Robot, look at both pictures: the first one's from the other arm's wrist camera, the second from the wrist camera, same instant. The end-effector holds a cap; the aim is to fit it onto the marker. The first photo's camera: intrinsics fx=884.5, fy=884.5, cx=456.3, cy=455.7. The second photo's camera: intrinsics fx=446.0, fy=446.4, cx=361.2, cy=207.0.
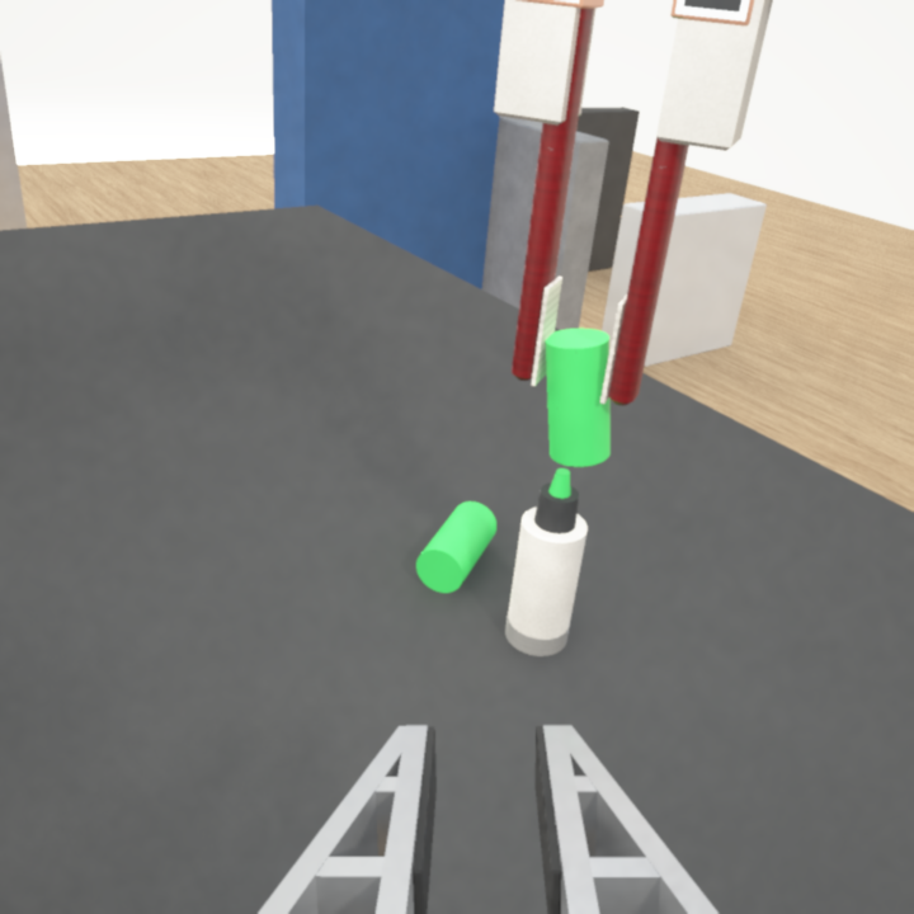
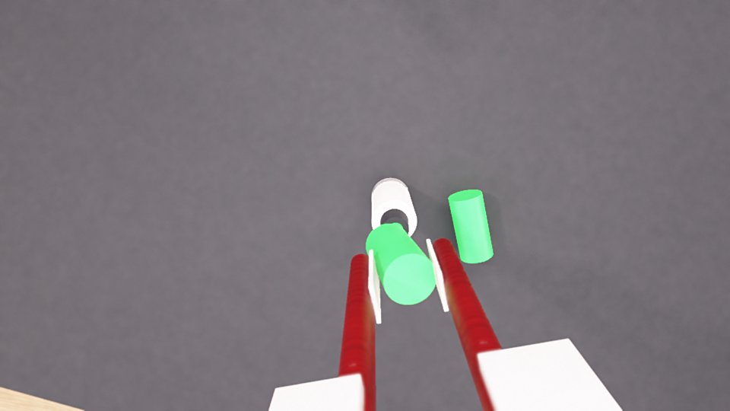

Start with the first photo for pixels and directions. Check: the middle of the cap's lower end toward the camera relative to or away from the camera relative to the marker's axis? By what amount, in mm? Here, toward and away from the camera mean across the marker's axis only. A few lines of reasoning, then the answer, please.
The first photo: leading end at [579, 453], marker at [563, 471]
The second photo: leading end at [387, 244], marker at [396, 236]
Let g be the gap along the axis, d the offset away from the first photo's camera, and s the offset to the right in the first photo
s ≈ 4.0 mm
In the first photo it looks 6.0 mm out along the axis: 0.87 g + 0.49 d = 6.0
In the second photo it looks 2.8 mm out along the axis: 0.35 g + 0.9 d + 0.25 s = 2.8
Solving: g = 7.4 mm, d = -0.9 mm
Final answer: Toward, 0.9 mm
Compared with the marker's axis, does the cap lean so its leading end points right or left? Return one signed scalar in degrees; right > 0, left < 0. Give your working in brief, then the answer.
Leading end at [579, 453]
30 mm back along its center line: [577, 357]
If it were straight, that would be at [596, 359]
The difference has a component of 18.9 px left
At about 3.62 px/mm, that's 18.9 / 3.62 = 5.2 mm
Its tail end leans asin(5.2 / 30) = 10° that way, so its leading end points right
Final answer: 10
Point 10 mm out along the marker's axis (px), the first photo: [568, 442]
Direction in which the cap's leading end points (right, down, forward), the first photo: [0.08, 0.90, 0.43]
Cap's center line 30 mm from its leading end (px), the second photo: [405, 272]
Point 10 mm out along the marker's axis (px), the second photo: [397, 244]
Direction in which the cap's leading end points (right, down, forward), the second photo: [-0.15, -0.24, 0.96]
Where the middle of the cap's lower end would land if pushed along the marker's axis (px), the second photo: [386, 238]
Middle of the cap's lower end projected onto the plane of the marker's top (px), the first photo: [576, 475]
